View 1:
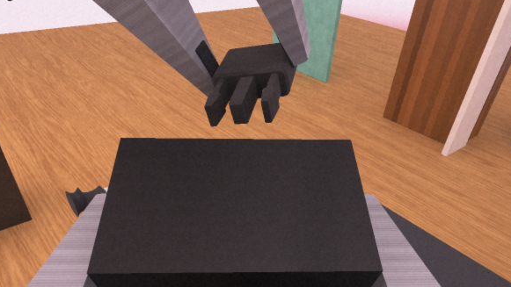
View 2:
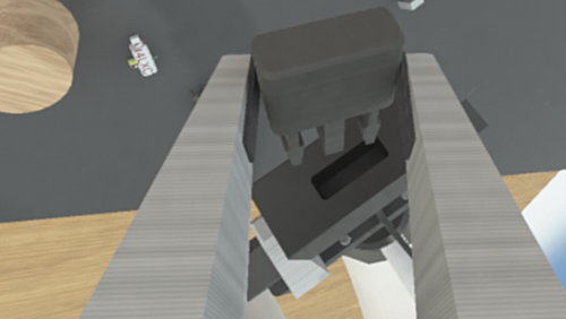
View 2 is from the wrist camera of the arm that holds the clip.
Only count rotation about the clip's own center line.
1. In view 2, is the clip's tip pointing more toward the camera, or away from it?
Away
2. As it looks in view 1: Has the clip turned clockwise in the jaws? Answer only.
Yes
